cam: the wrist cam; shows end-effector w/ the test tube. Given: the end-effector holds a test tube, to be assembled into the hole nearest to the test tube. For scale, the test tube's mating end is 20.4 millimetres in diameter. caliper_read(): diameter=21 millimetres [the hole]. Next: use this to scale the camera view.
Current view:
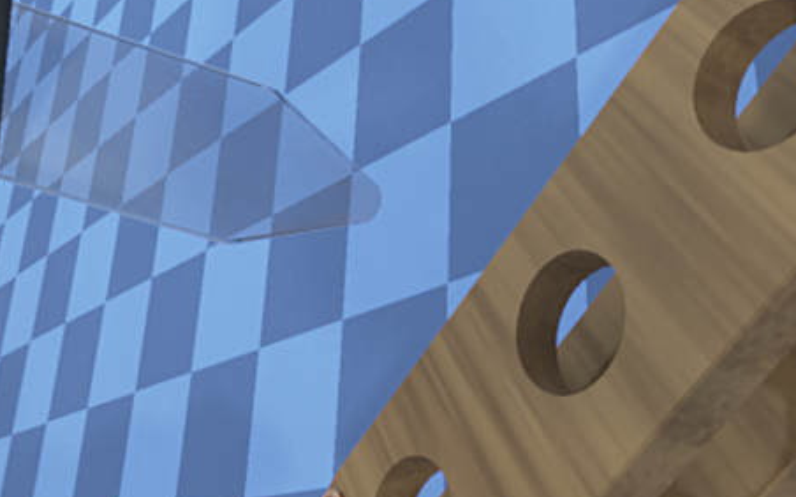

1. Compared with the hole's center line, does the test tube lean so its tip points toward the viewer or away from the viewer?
Away
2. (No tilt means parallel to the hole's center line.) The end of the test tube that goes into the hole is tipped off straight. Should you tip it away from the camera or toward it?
toward
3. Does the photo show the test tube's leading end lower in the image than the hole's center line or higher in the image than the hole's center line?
Higher
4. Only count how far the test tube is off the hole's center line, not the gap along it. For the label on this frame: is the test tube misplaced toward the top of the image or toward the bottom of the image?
Top
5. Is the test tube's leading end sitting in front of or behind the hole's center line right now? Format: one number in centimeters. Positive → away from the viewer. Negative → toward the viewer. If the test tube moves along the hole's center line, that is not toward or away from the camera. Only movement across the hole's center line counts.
-0.85
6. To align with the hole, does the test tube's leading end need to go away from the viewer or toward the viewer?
Away
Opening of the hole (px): (568, 321)
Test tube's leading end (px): (369, 202)
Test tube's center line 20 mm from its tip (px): (233, 160)
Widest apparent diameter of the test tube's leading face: 40 px
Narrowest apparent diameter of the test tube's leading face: 23 px
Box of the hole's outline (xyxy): [516, 249, 625, 395]
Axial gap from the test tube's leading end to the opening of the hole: 4.03 cm
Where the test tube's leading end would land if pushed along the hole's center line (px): (624, 294)
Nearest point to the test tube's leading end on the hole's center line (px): (322, 235)
